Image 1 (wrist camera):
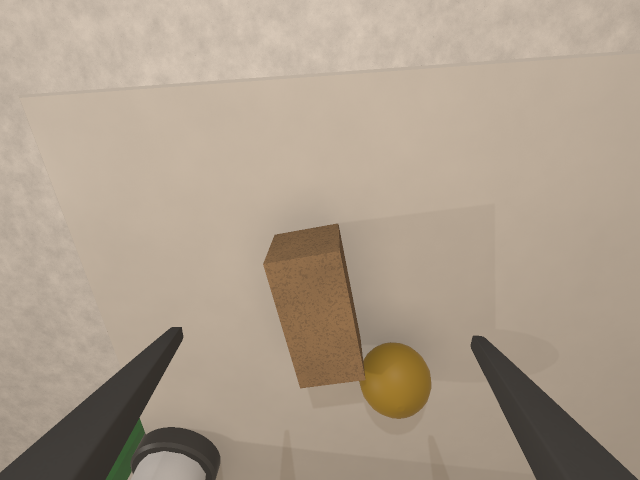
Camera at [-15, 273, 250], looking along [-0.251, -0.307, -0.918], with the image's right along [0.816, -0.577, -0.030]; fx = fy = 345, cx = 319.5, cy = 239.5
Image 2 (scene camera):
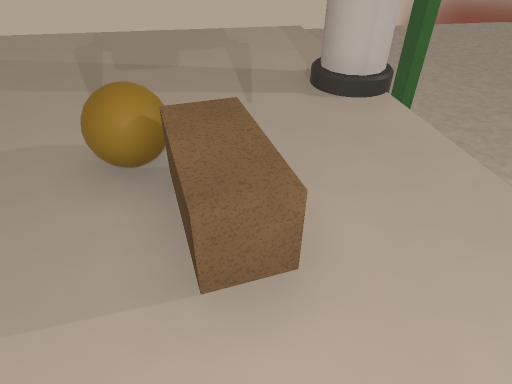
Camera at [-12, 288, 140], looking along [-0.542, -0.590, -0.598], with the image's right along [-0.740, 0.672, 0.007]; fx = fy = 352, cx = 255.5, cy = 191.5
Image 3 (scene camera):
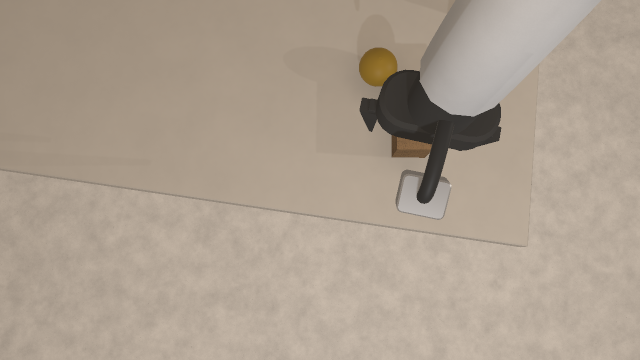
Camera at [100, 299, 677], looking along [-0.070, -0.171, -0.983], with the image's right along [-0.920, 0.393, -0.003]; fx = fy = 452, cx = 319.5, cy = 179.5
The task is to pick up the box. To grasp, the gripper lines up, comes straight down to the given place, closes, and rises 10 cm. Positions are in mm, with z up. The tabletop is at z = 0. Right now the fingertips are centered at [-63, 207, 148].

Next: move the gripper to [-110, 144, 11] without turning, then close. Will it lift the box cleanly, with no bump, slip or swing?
Yes

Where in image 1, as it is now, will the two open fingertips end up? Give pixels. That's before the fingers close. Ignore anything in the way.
[261, 302] and [389, 305]
